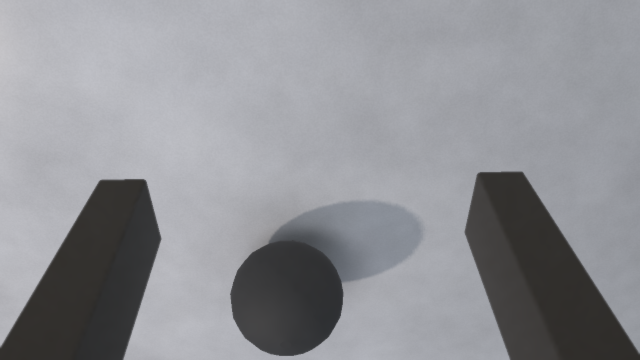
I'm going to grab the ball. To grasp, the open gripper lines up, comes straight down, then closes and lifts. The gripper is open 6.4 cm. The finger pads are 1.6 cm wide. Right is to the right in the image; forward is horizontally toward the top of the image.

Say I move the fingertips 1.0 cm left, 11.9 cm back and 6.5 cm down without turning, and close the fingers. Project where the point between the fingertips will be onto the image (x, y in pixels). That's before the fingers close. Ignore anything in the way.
(291, 319)

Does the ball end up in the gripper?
No
